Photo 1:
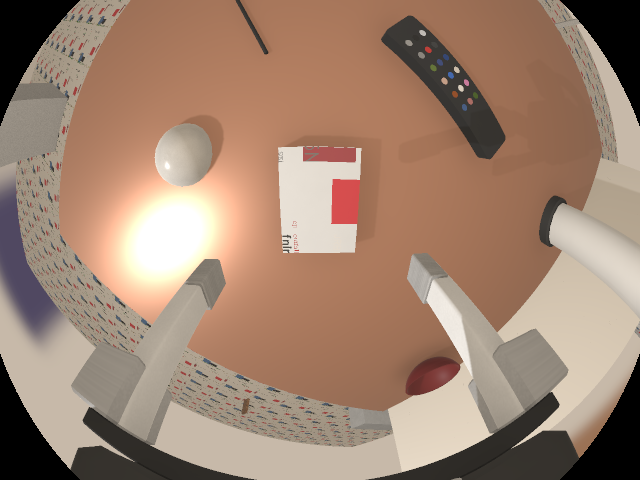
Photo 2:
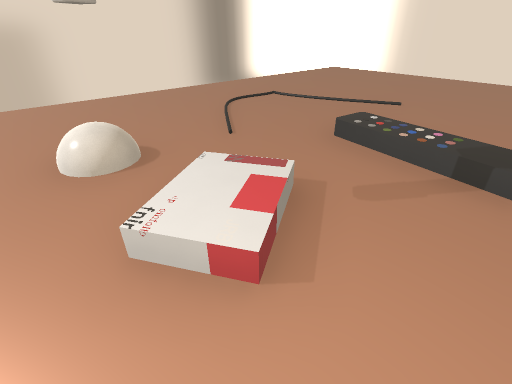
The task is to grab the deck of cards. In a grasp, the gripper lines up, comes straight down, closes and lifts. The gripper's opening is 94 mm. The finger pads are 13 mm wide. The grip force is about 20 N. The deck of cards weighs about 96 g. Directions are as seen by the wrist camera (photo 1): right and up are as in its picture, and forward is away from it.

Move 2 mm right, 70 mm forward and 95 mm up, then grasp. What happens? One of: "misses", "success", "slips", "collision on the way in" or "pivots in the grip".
success

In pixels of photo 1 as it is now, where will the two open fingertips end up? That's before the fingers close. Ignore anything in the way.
(266, 149) and (373, 148)

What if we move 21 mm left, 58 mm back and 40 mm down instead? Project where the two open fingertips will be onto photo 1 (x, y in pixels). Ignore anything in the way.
(131, 392) and (402, 422)

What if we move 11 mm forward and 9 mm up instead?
(231, 252) and (401, 248)
